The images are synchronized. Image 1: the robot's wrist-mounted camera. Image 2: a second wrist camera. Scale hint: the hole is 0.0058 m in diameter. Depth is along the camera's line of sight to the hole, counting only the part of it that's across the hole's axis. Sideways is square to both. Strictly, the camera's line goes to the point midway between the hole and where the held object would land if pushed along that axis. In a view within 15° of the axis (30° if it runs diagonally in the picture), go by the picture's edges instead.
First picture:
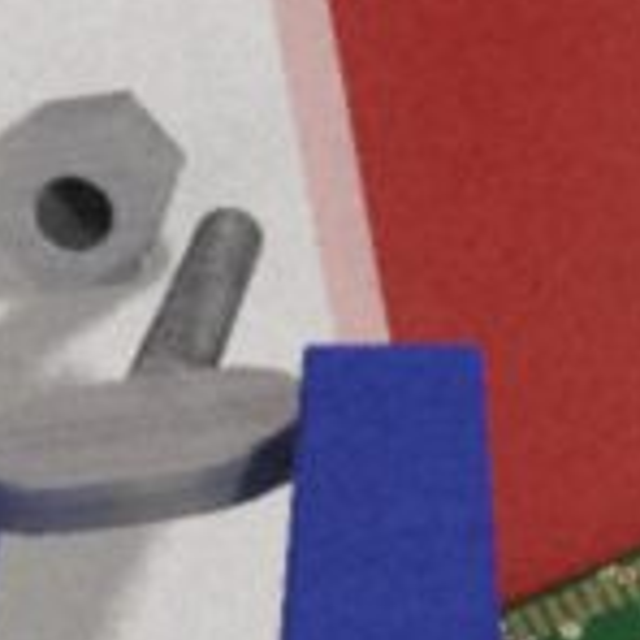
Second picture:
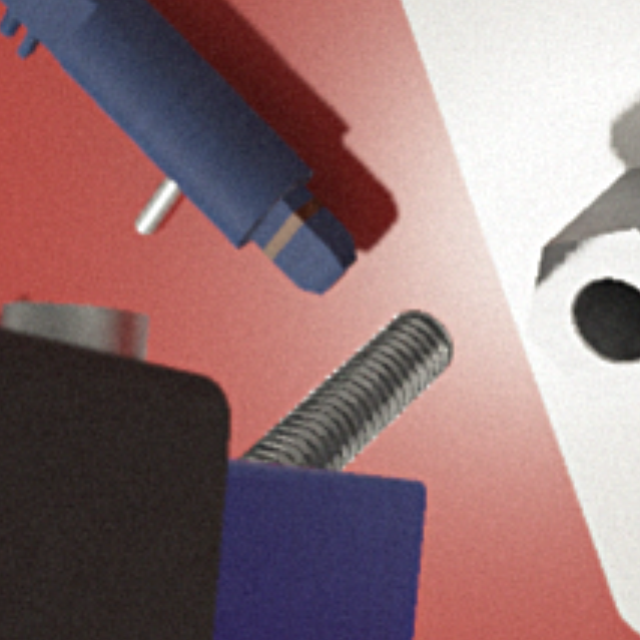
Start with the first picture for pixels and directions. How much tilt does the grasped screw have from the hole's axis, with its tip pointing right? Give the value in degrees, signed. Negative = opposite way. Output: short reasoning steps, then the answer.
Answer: Tip at [229, 238]
30 mm back along its center line: [156, 410]
If it were straight, that would be at [163, 412]
The difference has a component of 6.5 px left
At about 17.33 px/mm, that's 6.5 / 17.33 = 0.4 mm
Its tail end leans asin(0.4 / 30) = 1° that way, so its tip points right
Answer: 1
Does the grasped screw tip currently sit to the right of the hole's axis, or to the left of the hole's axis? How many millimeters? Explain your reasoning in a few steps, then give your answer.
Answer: Tip at [229, 238], hole at [73, 215]
Gap along the axis ≈ 3.7 mm
Pushed straight in, it lands at [236, 220]
Its miss has a component of 148.9 px right
Scale that way ≈ 14.01 px/mm
Offset = 148.9 / 14.01 = 10.6 mm
Answer: right, 10.6 mm
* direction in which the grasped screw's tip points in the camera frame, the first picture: [0.00, -0.35, 0.94]
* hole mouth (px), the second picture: [615, 321]
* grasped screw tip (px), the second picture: [422, 341]
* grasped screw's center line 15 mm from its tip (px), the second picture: [300, 454]
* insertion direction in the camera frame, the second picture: [0.63, -0.55, 0.56]
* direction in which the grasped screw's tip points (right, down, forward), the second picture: [0.62, -0.55, 0.56]
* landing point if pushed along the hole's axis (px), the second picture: [451, 315]
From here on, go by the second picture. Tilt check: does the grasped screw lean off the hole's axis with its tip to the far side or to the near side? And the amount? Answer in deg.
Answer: 0°
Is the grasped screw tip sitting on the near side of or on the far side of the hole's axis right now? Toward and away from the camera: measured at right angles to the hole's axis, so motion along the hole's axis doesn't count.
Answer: far side
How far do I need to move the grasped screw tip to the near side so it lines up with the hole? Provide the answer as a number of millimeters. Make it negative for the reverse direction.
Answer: 9.0
